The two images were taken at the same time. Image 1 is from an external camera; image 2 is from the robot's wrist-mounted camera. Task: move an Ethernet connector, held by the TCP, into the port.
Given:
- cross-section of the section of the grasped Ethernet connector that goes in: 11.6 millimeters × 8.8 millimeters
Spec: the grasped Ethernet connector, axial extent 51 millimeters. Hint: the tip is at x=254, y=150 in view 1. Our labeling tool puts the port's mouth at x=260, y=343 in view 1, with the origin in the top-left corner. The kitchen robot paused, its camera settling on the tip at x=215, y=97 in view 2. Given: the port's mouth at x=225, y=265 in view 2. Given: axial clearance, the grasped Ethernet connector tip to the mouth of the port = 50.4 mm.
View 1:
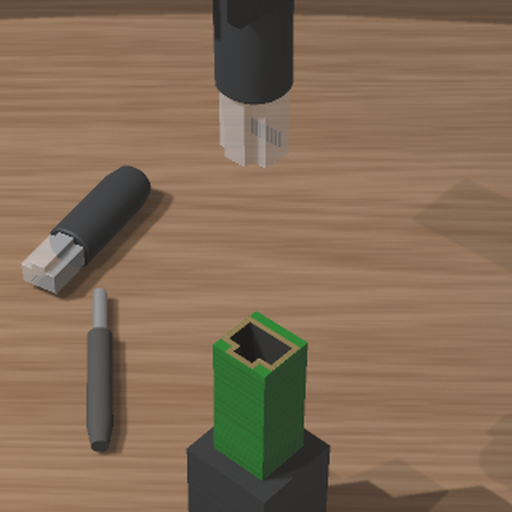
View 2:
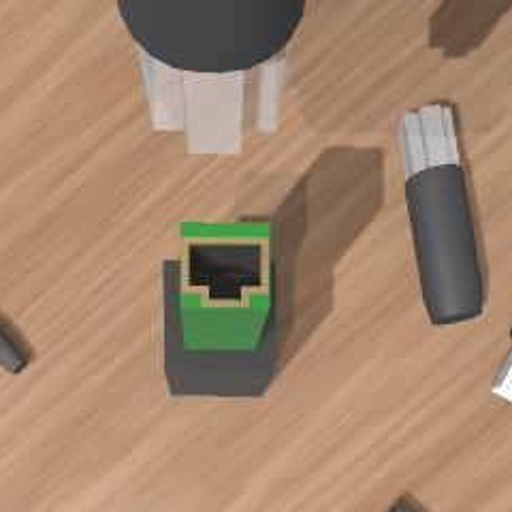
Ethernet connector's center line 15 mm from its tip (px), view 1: x=253, y=84
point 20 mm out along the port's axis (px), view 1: x=261, y=273
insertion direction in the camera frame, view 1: [0.06, 0.74, 0.67]
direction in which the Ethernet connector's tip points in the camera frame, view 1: [0.07, 0.76, 0.65]
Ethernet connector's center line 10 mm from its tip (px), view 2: x=213, y=30
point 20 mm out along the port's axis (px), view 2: x=229, y=219
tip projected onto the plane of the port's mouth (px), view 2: x=209, y=264
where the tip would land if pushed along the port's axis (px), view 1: x=251, y=337
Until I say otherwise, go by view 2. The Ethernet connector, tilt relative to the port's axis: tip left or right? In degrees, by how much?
2° right
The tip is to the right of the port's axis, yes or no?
no
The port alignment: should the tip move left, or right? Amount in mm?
2.5 mm right
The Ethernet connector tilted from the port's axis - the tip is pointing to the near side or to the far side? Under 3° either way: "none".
none
